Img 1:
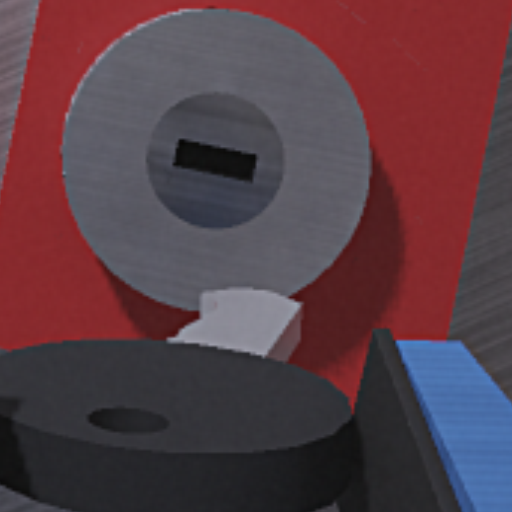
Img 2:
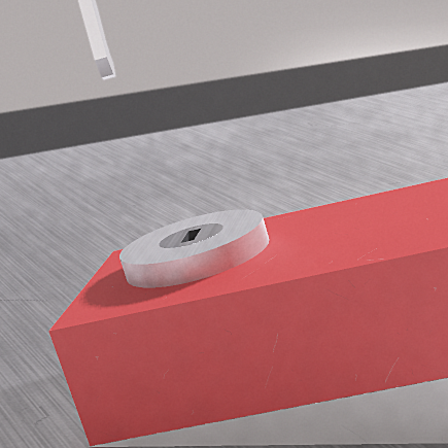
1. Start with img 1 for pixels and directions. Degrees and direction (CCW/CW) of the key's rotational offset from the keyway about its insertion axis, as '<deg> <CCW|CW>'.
10 CCW
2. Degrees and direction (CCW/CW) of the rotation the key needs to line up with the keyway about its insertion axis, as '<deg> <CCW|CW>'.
10 CW
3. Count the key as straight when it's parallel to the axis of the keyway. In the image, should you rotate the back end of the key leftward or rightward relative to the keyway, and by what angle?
Rightward, 19°
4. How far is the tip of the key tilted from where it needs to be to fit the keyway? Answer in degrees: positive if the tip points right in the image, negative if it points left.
+19°
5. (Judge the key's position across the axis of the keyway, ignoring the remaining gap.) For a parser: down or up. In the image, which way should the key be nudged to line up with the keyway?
up
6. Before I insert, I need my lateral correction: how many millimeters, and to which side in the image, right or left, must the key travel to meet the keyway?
1.4 mm, right
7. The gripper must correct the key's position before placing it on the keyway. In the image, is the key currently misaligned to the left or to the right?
To the left
